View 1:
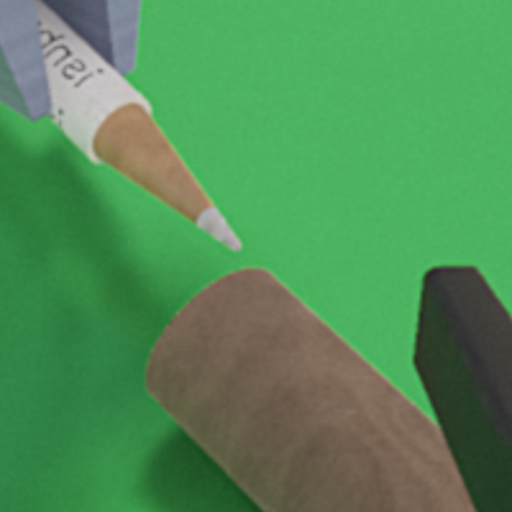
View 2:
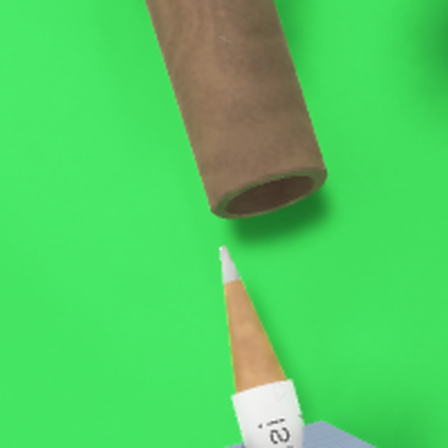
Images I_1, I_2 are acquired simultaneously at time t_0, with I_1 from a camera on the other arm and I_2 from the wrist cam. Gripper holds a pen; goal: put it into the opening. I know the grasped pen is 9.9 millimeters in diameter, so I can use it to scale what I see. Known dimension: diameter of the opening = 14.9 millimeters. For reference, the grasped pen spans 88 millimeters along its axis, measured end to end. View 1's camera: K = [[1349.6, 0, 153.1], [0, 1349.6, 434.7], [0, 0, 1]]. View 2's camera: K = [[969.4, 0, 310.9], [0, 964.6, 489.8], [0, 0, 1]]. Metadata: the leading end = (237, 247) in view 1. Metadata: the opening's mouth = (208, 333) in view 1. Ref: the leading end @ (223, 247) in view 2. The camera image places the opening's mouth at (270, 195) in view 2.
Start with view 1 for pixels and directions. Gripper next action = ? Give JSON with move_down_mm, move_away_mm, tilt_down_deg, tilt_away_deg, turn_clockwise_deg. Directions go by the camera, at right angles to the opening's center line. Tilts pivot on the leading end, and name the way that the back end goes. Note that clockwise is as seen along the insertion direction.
{"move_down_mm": 9.4, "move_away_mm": -2.6, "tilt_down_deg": 2, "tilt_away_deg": -1, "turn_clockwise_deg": 0}
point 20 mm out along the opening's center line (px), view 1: (100, 228)
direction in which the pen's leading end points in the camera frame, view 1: [0.61, 0.68, -0.41]
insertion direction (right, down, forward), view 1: [0.64, 0.66, -0.40]
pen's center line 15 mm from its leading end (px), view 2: (248, 339)
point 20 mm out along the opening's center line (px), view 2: (308, 316)
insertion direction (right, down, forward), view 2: [-0.30, -0.95, -0.02]
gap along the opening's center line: 6.0 mm
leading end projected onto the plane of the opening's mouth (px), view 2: (211, 210)
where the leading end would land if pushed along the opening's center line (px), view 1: (272, 279)
